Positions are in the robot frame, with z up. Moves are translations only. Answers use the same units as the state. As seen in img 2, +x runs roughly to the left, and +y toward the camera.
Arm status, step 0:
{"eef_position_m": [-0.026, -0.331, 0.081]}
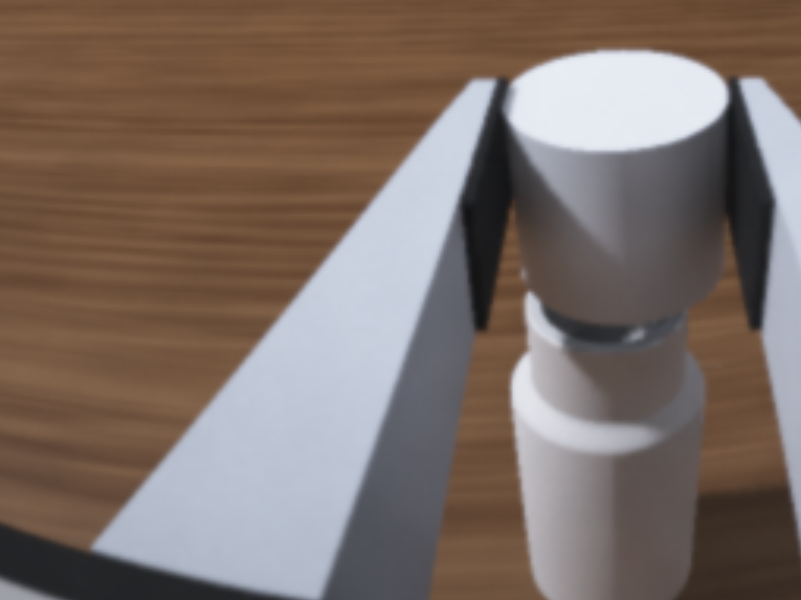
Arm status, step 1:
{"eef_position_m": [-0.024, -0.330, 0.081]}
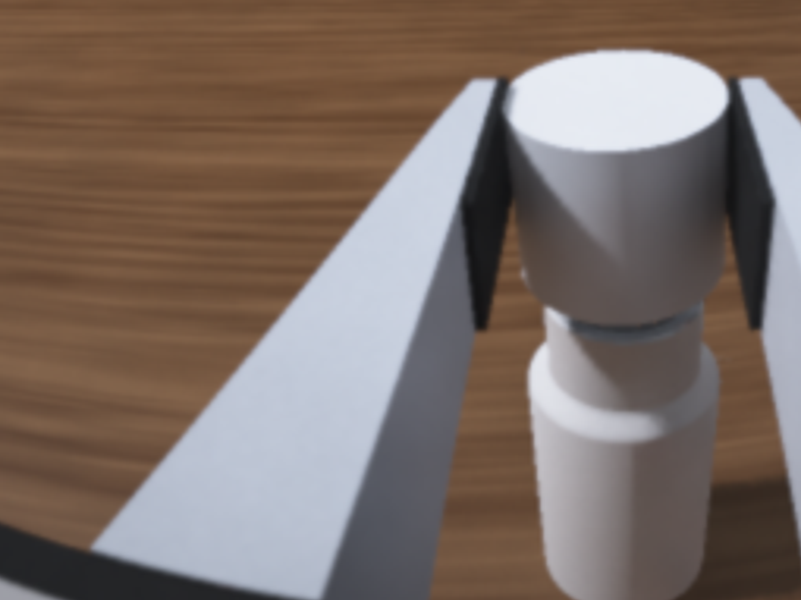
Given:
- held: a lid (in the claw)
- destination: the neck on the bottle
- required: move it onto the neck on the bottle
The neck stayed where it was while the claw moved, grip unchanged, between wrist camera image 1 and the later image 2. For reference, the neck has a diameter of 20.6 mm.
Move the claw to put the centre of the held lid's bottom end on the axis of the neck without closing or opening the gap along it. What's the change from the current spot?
[0.000, -0.001, 0.000]
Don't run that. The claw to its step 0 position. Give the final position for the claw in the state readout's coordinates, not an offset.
[-0.026, -0.331, 0.081]
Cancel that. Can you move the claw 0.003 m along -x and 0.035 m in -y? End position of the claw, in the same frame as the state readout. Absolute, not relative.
[-0.027, -0.365, 0.081]
